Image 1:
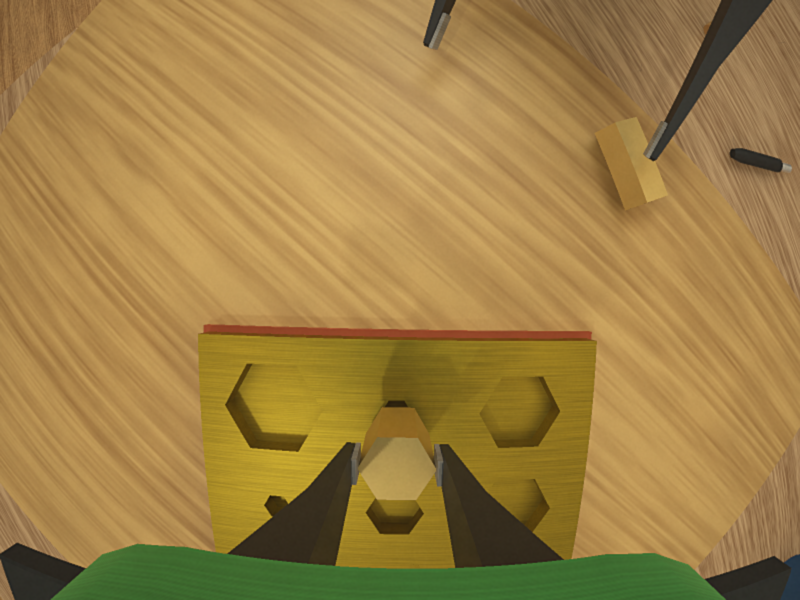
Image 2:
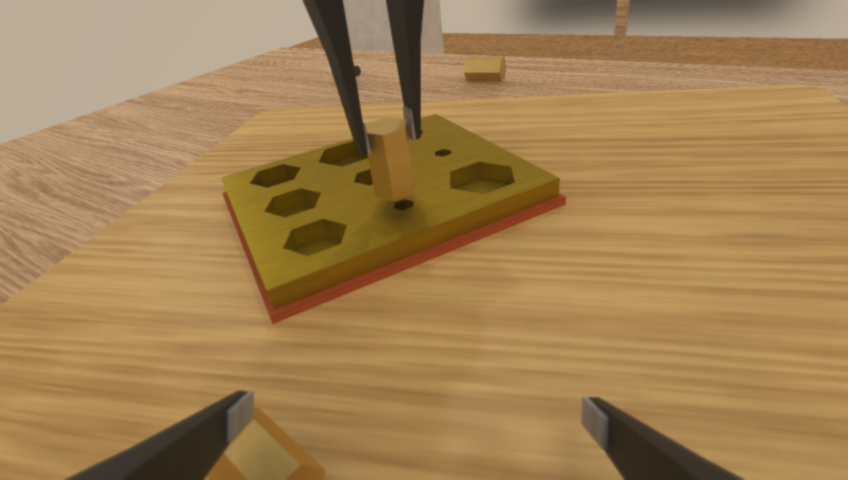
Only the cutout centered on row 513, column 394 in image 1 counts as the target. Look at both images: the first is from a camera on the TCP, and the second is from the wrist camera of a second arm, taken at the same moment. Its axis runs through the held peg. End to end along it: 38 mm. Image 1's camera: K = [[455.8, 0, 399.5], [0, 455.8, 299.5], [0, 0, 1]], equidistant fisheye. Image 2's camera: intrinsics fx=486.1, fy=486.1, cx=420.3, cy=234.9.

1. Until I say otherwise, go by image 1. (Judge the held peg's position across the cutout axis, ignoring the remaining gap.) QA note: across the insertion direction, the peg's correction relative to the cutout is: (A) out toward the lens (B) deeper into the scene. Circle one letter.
B
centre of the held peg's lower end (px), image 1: [397, 433]
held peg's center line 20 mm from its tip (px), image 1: [397, 450]
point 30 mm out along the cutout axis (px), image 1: [393, 549]
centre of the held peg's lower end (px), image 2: [395, 190]
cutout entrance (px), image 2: [372, 176]
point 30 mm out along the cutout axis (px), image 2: [363, 131]
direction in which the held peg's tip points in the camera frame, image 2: [0.12, 0.83, 0.55]
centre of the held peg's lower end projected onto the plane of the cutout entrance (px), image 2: [397, 200]
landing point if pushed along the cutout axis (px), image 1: [397, 428]
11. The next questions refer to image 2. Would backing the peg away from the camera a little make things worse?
No
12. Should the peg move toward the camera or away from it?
away
